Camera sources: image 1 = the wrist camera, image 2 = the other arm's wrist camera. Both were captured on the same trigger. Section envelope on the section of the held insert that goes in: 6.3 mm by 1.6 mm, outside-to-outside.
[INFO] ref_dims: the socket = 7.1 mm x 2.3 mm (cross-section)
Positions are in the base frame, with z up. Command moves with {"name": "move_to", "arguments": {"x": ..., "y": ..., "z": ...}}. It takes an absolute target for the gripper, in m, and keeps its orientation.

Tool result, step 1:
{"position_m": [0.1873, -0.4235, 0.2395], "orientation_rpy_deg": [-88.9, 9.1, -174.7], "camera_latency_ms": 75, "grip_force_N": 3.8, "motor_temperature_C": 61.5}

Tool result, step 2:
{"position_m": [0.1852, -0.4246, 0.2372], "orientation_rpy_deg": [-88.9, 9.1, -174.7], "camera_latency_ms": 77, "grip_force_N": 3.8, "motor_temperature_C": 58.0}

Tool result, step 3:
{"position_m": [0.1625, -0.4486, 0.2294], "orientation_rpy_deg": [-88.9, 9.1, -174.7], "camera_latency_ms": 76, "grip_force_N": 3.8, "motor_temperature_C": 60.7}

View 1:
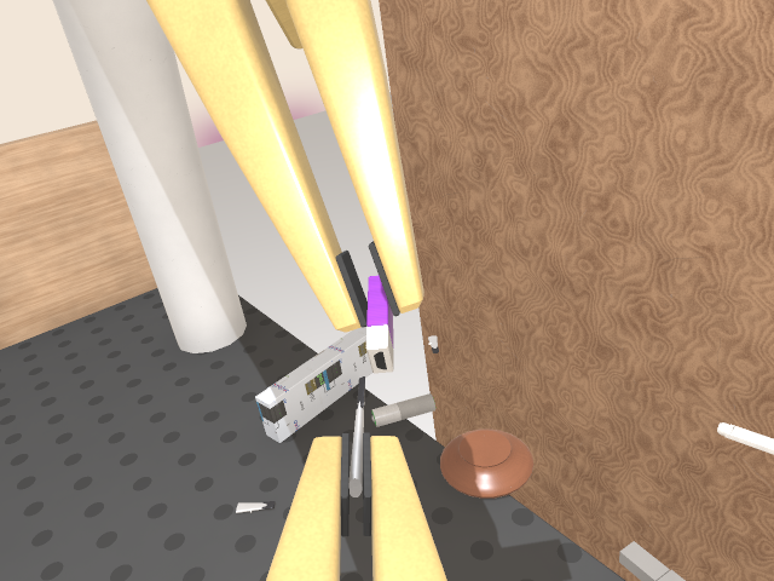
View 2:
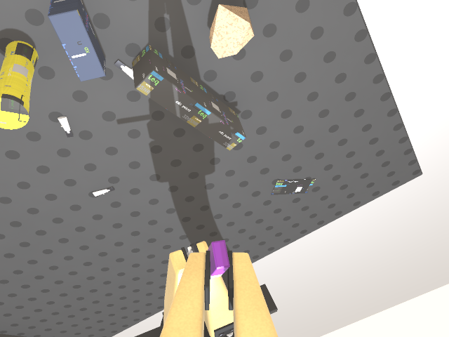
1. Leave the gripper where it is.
{"name": "move_to", "arguments": {"x": 0.1625, "y": -0.4486, "z": 0.2294}}
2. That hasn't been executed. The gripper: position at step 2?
[0.1852, -0.4246, 0.2372]
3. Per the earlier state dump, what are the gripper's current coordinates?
[0.1625, -0.4486, 0.2294]
